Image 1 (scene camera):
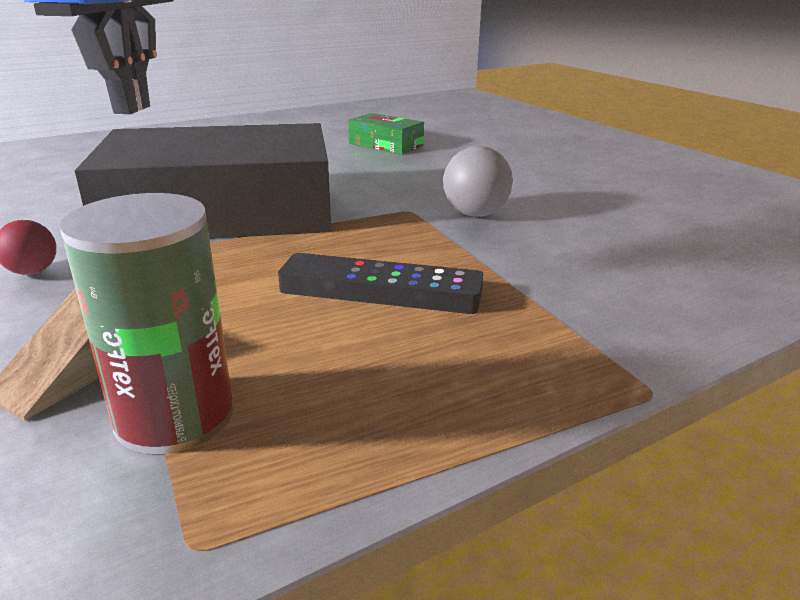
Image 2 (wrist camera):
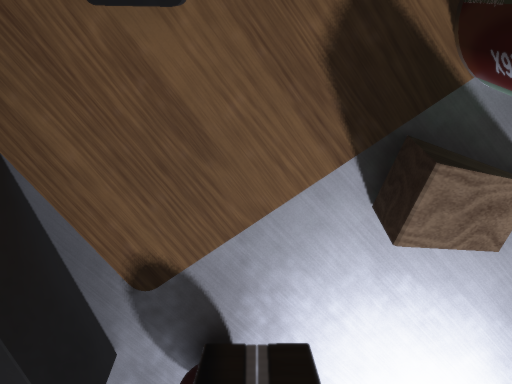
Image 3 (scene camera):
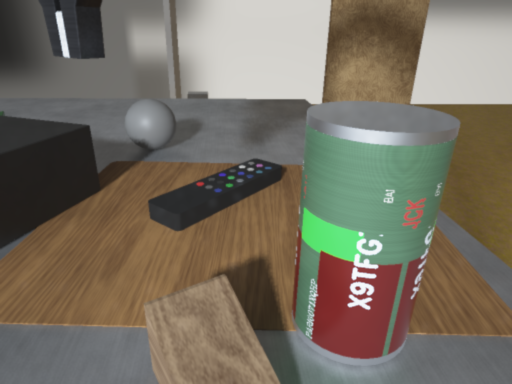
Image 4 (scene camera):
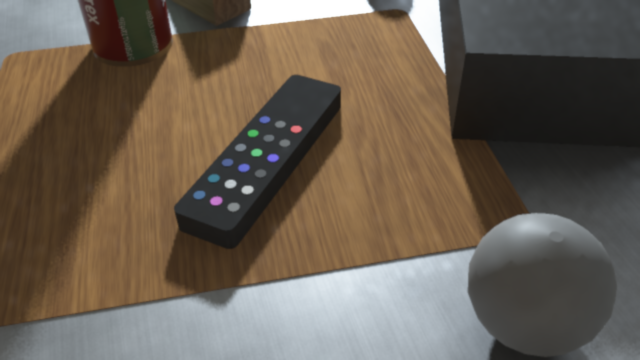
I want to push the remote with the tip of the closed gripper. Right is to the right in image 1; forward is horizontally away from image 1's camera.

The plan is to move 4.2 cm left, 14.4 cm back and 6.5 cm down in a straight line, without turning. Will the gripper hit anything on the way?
No.
